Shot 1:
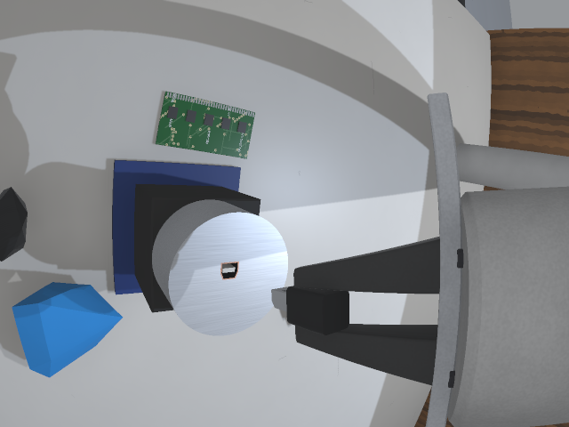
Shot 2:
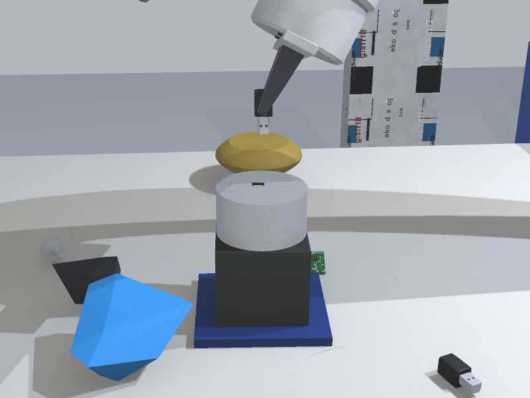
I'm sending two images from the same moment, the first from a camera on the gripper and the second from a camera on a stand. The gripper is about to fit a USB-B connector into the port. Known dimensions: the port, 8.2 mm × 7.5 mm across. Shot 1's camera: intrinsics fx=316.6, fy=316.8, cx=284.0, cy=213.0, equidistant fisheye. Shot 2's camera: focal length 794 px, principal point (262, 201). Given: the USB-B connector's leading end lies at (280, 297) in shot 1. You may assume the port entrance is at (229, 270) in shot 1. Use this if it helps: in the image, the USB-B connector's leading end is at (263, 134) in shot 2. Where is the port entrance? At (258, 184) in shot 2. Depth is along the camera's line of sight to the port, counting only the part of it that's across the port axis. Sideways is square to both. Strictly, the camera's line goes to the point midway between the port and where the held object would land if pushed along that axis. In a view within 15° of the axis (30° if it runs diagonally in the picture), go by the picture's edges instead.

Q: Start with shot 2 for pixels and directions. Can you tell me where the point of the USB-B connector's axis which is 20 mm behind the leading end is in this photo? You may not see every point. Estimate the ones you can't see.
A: (263, 104)

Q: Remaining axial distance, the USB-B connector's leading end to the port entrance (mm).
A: 36 mm

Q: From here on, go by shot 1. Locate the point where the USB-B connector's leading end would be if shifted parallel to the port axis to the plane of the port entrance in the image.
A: (236, 265)

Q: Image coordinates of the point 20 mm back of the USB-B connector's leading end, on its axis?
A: (314, 306)

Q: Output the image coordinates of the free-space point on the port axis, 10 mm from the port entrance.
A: (239, 278)

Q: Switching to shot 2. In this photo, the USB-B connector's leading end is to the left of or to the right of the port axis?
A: right

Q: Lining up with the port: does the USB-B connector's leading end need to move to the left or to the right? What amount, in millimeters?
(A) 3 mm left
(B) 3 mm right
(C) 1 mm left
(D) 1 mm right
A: A

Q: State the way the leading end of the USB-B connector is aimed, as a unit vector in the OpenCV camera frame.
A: [0.01, 0.99, 0.14]

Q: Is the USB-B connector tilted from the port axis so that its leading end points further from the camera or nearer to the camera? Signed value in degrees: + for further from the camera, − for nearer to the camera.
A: -15

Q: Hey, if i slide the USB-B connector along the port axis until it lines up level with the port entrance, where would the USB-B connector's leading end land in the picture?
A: (263, 183)

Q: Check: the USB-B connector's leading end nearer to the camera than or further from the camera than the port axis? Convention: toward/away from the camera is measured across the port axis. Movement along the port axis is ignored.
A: further

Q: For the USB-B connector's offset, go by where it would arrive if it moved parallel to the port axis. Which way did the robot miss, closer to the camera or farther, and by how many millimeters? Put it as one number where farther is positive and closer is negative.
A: +2 mm
